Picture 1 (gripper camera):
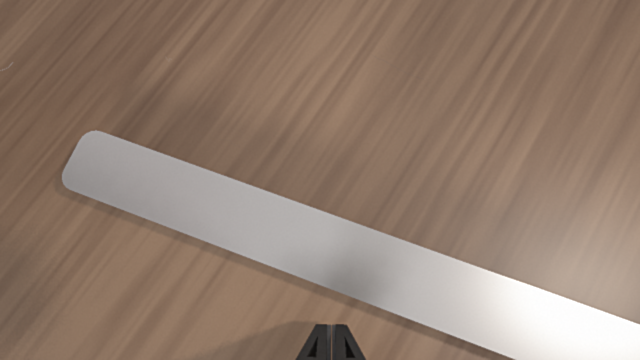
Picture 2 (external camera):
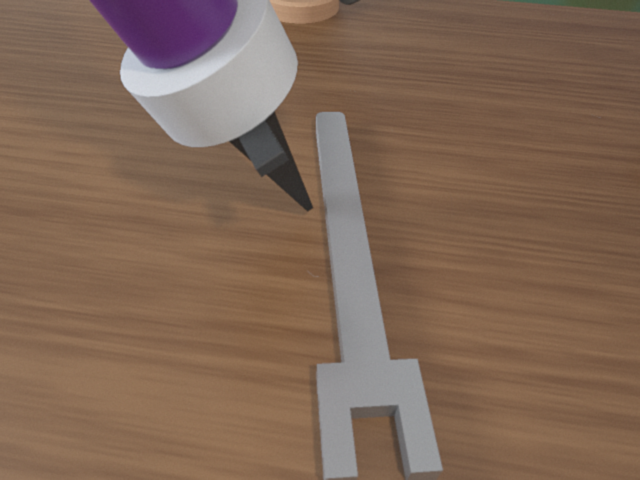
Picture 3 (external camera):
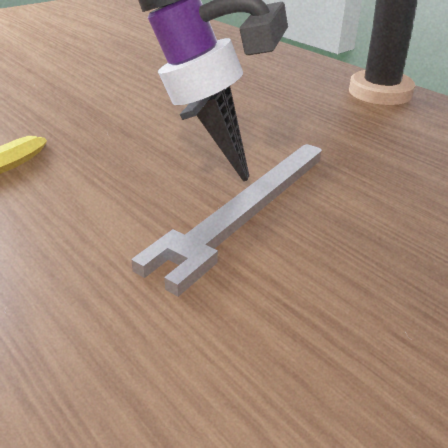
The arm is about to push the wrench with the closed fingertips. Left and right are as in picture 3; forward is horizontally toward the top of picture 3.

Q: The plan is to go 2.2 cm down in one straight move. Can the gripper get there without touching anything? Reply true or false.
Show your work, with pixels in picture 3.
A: Path of the gripper's tip: (246, 178) to (245, 197)
Height above the table: 1.1 cm to -1.1 cm
After 1.0 cm, a finger hits the table at (243, 188).
Answer: false
